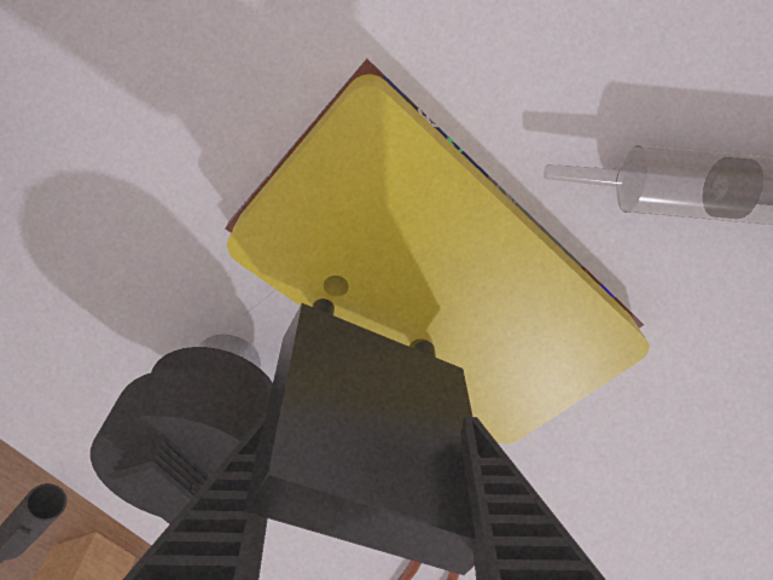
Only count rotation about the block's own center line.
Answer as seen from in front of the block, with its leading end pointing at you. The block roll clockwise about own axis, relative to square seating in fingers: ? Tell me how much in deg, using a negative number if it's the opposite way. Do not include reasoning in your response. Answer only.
-26

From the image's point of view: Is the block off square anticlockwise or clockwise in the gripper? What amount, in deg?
Clockwise, 26°

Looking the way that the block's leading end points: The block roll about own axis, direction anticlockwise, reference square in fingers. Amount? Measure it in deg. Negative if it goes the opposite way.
-26
